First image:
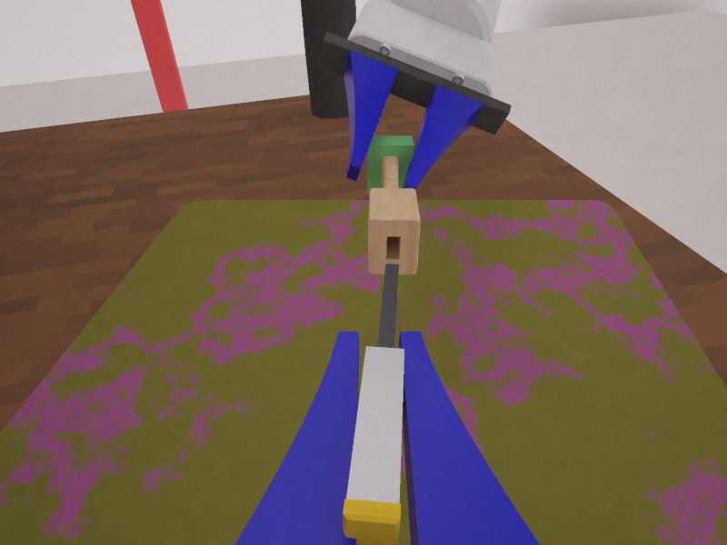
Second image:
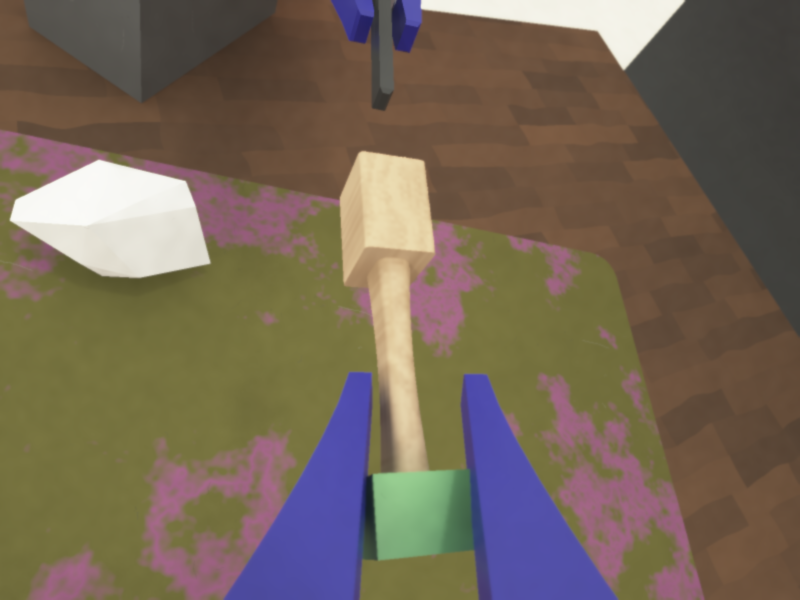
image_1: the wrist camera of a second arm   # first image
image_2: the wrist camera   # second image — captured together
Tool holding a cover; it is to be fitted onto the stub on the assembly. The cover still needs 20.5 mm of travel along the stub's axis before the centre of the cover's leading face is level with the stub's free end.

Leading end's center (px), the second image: (380, 180)
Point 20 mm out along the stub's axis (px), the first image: (394, 237)
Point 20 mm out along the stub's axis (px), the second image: (384, 167)
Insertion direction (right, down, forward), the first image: [-0.09, 0.54, -0.84]
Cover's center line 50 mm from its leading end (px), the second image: (397, 390)
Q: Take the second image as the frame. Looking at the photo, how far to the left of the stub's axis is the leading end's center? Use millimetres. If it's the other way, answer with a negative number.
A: +0.9
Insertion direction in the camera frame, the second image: [-0.03, -0.91, 0.42]
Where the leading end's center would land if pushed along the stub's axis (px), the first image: (390, 286)
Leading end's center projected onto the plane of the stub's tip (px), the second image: (379, 113)
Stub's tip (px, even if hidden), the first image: (391, 274)
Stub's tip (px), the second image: (382, 101)
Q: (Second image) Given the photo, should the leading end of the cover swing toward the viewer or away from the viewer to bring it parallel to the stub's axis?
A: Away
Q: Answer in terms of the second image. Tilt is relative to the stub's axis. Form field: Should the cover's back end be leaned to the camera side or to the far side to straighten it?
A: The back end should be leaned 2.1° to the camera side.
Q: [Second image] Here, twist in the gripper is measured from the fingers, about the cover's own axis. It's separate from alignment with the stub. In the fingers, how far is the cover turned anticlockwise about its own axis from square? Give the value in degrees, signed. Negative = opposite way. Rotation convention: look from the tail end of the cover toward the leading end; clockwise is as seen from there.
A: -19.0
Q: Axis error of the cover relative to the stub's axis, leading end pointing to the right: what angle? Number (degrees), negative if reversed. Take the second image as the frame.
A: -3.0
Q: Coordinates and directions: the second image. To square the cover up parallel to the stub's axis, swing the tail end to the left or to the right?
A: Left
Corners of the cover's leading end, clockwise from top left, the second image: (359, 149), (425, 159), (397, 206), (338, 199)
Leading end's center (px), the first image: (393, 248)
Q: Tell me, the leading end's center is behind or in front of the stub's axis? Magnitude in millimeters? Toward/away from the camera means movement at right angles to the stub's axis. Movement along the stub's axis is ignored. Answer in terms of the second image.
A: Behind, 3.9 mm
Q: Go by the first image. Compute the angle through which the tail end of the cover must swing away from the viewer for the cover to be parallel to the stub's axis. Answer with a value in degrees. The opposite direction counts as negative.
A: -1.1
